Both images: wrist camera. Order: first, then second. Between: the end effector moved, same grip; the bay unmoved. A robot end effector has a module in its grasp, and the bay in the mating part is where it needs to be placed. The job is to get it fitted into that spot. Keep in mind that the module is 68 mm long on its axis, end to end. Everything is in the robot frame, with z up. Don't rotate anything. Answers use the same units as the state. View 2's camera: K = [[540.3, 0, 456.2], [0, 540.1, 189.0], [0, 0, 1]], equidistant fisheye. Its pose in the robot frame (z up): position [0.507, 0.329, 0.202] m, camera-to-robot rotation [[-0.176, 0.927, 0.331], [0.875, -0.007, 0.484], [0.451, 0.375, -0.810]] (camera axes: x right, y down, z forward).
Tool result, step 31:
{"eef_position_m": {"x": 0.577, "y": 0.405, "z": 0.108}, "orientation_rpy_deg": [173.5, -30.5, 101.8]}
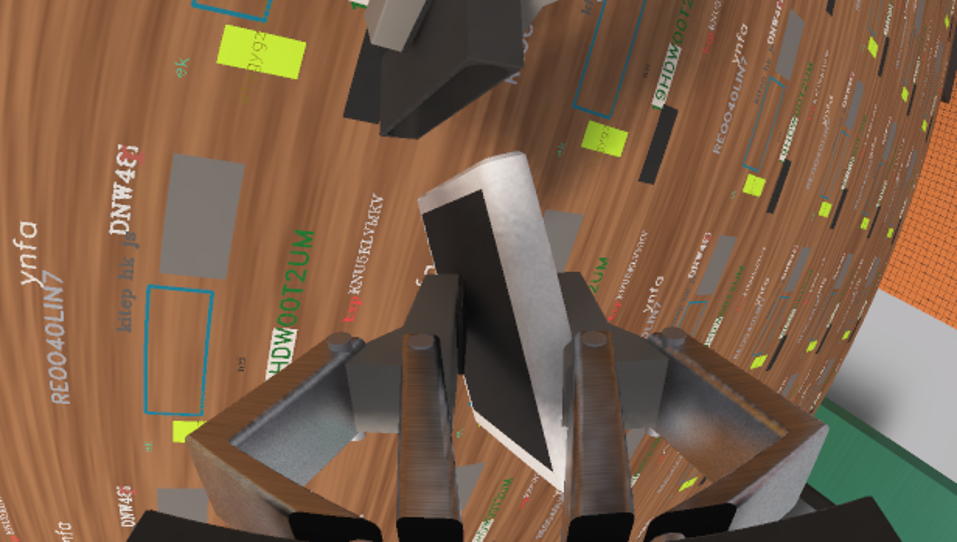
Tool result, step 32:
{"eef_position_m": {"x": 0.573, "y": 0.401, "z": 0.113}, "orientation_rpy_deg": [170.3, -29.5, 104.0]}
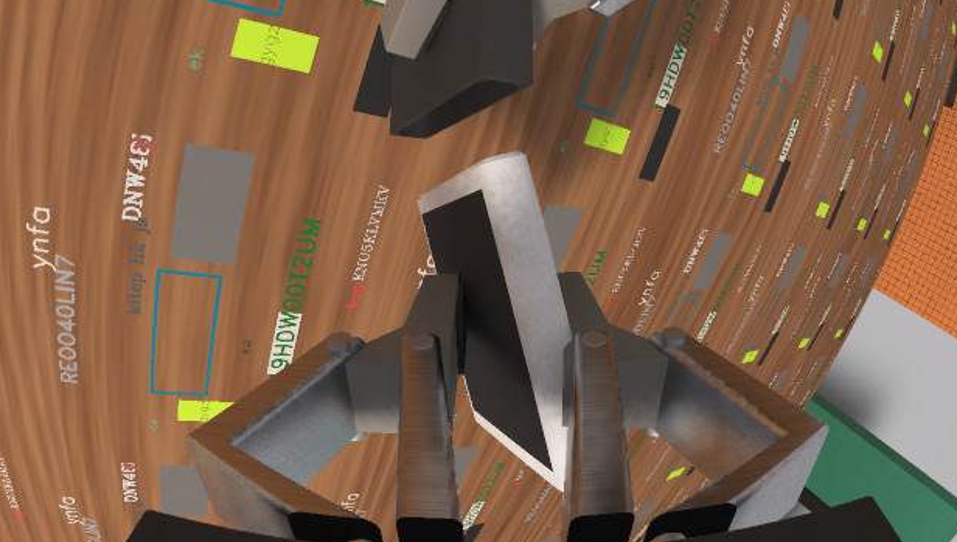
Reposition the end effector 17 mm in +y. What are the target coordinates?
{"x": 0.573, "y": 0.418, "z": 0.113}

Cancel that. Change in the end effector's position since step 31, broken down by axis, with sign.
{"x": -0.004, "y": -0.004, "z": 0.005}
